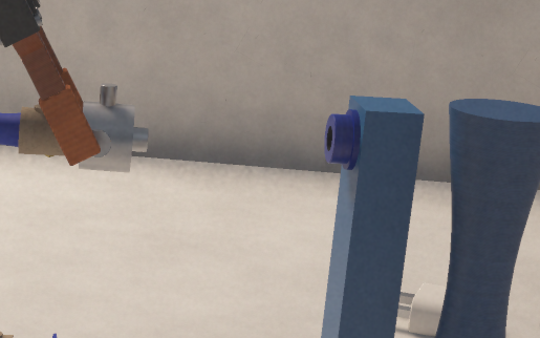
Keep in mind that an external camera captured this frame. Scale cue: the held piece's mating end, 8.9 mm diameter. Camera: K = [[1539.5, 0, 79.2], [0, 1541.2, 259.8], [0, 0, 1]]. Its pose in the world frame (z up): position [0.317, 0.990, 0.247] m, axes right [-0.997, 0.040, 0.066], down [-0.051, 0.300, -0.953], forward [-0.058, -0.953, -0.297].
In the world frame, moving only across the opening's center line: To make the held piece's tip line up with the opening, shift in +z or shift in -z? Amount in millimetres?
4.5 mm +z

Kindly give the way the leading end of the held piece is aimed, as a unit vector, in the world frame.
[-1.00, 0.07, -0.01]

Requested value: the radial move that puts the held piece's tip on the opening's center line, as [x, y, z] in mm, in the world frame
[0.0, 0.1, 4.5]

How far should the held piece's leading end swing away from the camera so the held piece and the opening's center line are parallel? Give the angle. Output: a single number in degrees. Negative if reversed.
4

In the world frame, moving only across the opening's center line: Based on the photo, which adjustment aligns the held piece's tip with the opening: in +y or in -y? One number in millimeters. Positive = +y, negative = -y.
0.1

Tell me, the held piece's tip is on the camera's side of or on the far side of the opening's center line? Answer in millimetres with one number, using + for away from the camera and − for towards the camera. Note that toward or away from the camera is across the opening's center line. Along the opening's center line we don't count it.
1.1

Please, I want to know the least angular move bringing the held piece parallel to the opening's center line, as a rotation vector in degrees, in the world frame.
[0, 0, 4]

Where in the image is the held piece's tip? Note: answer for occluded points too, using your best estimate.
[147, 140]

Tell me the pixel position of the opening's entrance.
[329, 138]

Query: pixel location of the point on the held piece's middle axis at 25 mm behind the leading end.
[80, 134]

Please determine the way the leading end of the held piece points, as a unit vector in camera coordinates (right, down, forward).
[1.00, 0.08, -0.01]

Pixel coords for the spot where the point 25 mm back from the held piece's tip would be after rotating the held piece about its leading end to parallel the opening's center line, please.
[80, 136]

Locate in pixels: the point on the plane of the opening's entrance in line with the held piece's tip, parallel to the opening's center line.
[328, 150]
